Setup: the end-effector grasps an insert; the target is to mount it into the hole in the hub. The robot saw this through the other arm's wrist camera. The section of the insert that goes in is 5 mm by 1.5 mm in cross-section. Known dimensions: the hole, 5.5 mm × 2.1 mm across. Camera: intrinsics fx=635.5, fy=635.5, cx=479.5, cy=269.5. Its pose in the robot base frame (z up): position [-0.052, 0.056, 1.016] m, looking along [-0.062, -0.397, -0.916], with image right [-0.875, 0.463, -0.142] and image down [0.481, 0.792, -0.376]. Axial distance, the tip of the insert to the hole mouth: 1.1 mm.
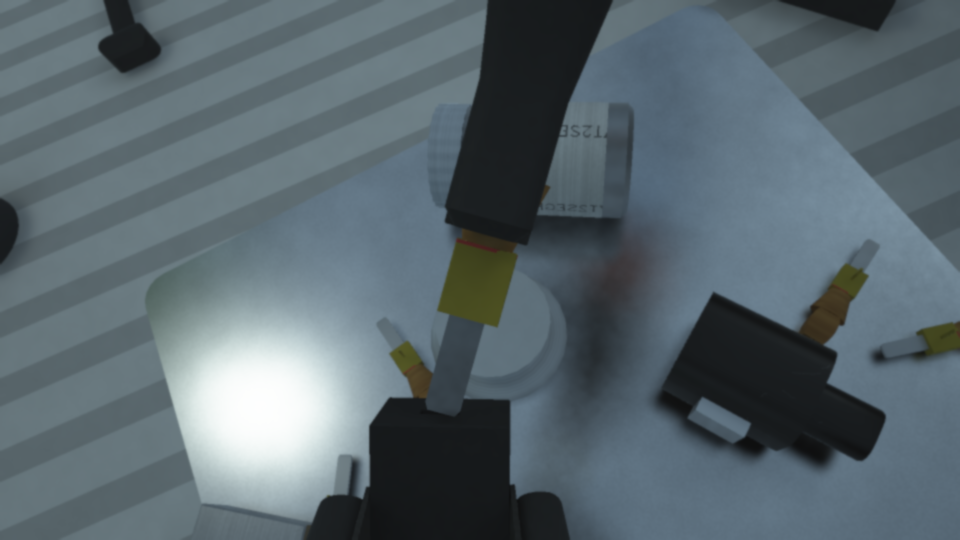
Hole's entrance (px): (440, 411)
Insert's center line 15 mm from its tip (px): (469, 309)
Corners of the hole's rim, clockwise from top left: (422, 409), (459, 410), (458, 414), (420, 413)
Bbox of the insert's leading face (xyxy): [427, 406, 454, 416]
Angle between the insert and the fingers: 0°
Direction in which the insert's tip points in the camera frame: [-0.27, 0.96, 0.08]
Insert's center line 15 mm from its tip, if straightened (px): (440, 305)
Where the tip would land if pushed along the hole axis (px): (441, 419)
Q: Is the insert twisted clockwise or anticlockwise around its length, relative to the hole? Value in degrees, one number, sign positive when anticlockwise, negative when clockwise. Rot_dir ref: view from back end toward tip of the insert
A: 3
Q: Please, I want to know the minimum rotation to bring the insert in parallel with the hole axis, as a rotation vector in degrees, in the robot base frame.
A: [2, 7, 13]
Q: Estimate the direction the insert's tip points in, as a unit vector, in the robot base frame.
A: [0.69, 0.60, -0.40]
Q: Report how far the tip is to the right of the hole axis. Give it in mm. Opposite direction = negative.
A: 0.1
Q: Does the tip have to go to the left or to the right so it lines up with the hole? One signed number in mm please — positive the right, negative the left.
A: -0.1
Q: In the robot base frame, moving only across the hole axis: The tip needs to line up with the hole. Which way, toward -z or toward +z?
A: -z
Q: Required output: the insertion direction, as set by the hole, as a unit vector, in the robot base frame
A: [0.48, 0.75, -0.45]
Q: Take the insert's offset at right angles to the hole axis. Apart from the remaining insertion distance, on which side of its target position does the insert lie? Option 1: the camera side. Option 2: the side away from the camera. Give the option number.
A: 1
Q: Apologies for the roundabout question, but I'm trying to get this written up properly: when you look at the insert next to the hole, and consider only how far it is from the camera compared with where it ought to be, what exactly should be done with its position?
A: Move it farther from the camera
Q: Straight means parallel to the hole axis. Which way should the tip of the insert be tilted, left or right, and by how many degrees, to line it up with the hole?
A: Right, 15 degrees
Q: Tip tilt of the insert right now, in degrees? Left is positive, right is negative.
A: +15°
